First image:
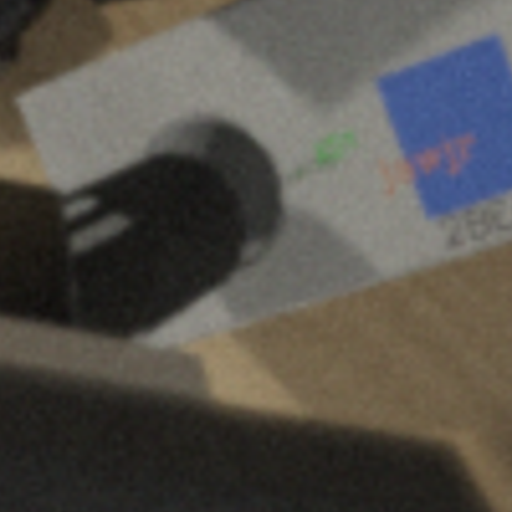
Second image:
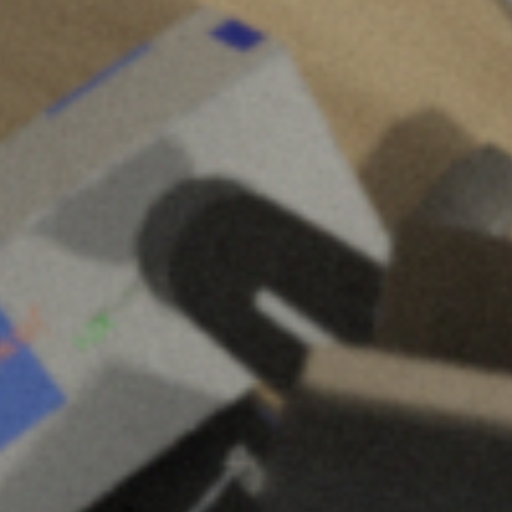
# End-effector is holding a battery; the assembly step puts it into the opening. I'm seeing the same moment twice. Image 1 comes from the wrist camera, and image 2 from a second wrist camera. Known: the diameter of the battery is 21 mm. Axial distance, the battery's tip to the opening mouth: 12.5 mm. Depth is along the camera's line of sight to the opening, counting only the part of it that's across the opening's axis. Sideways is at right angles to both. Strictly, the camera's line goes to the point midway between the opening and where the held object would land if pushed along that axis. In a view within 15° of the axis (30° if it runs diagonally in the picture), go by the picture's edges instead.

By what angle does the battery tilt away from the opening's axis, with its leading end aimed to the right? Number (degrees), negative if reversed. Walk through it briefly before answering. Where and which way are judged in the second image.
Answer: Leading end at (236, 264)
30 mm back along its center line: (333, 332)
If it were straight, that would be at (326, 343)
The difference has a component of 7.4 px to the right
At about 7.52 px/mm, that's 7.4 / 7.52 = 1.0 mm
Its back end leans asin(1.0 / 30) = 2° that way, so its leading end points to the left
=> -2
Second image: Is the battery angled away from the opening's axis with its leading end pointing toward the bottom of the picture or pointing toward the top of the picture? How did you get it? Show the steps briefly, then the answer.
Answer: Leading end at (236, 264)
30 mm back along its center line: (333, 332)
If it were straight, that would be at (326, 343)
The difference has a component of 9.5 px toward the top of the picture
At about 7.38 px/mm, that's 9.5 / 7.38 = 1.3 mm
Its back end leans asin(1.3 / 30) = 2° that way, so its leading end points toward the bottom of the picture
=> Down
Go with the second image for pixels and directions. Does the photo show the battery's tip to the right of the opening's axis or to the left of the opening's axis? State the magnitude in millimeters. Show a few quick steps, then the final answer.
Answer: Leading end at (236, 264), opening at (208, 249)
Gap along the axis ≈ 12.5 mm
Pushed straight in, it lands at (205, 236)
Its miss has a component of 2.2 px to the left
Scale that way ≈ 6.39 px/mm
Offset = 2.2 / 6.39 = 0.3 mm
=> 0.3 mm left
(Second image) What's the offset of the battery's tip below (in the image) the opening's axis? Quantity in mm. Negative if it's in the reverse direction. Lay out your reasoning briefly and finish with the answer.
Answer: Leading end at (236, 264), opening at (208, 249)
Gap along the axis ≈ 12.5 mm
Pushed straight in, it lands at (205, 236)
Its miss has a component of 12.6 px toward the top of the picture
Scale that way ≈ 6.3 px/mm
Offset = 12.6 / 6.3 = 2.0 mm
=> -2.0
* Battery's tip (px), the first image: (177, 224)
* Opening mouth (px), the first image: (210, 193)
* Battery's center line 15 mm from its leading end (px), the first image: (128, 252)
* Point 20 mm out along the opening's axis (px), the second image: (259, 295)
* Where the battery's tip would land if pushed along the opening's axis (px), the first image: (211, 207)
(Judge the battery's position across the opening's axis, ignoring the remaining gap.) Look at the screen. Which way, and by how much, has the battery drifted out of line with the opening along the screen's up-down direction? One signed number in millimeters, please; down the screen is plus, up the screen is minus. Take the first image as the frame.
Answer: +1.9 mm
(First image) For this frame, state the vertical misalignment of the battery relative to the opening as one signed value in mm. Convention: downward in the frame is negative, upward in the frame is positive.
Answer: -1.9 mm
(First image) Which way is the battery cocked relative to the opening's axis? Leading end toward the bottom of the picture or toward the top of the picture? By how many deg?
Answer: 1° up
